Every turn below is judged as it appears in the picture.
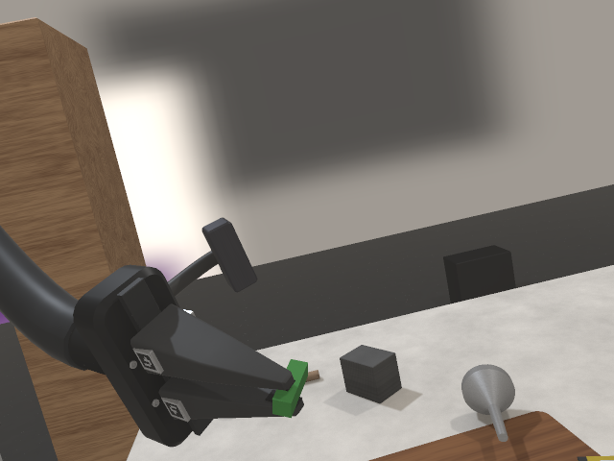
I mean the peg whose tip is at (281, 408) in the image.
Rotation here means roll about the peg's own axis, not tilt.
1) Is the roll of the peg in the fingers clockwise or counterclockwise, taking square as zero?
clockwise

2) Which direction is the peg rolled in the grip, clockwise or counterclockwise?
clockwise
